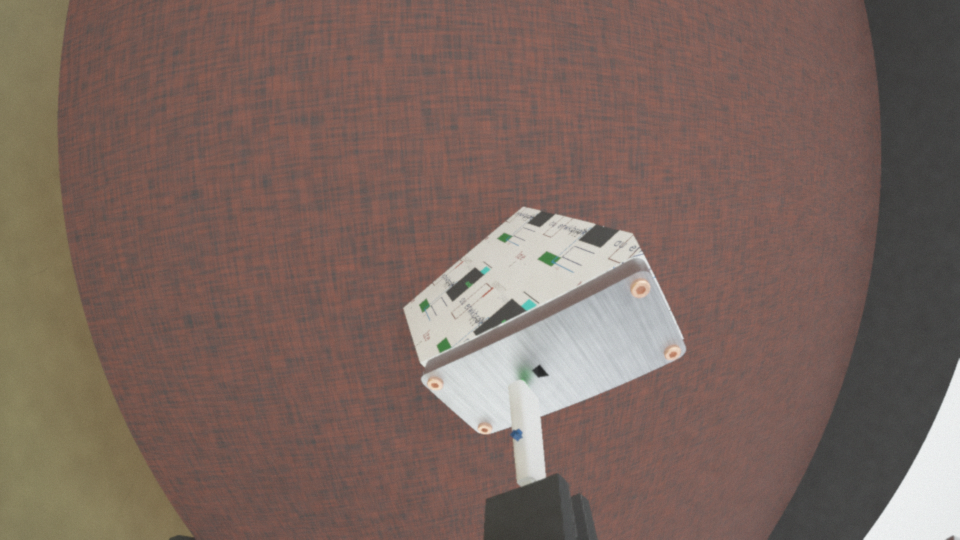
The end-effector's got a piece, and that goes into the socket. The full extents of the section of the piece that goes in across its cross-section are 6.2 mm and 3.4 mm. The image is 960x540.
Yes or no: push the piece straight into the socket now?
No. Swing the piece's back end 5 degrees left and 5 degrees away from the camera, pivoting on its tip. Move the piece 6.6 mm right and 6.0 mm towards the camera. Then push it straight in.
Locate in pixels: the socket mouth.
(539, 372)
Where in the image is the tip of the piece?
(522, 384)
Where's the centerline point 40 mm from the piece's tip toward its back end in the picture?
(530, 467)
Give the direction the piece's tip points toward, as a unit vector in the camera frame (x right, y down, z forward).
[0.02, -0.43, 0.90]
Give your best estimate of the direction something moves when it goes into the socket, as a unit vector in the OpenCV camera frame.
[0.11, -0.51, 0.85]
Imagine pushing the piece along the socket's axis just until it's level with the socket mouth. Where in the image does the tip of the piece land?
(522, 382)
